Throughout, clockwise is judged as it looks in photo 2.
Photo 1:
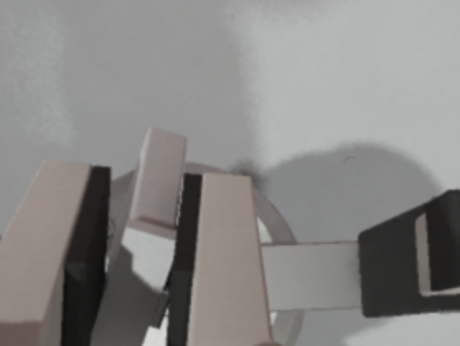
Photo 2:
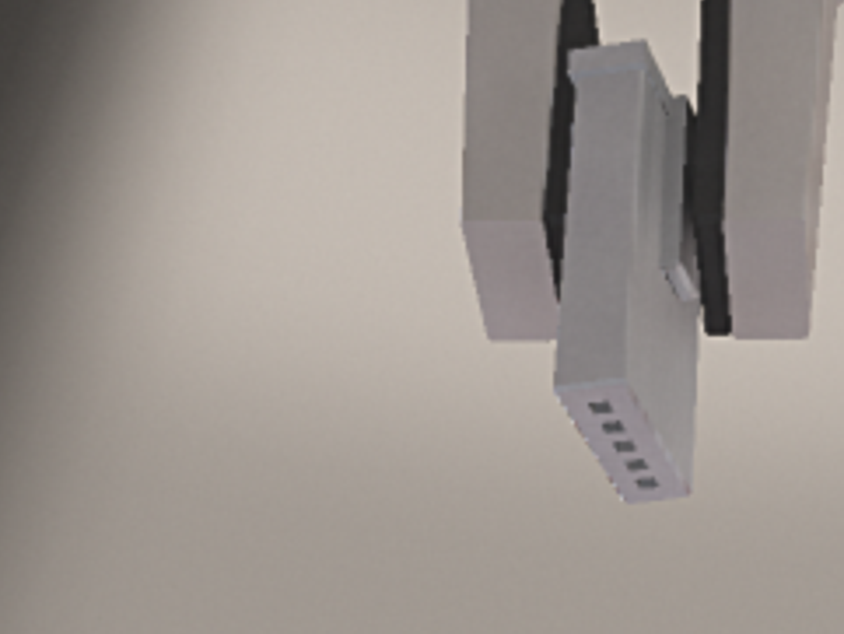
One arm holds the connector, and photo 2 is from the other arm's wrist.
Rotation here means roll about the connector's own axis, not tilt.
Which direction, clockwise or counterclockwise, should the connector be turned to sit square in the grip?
Clockwise
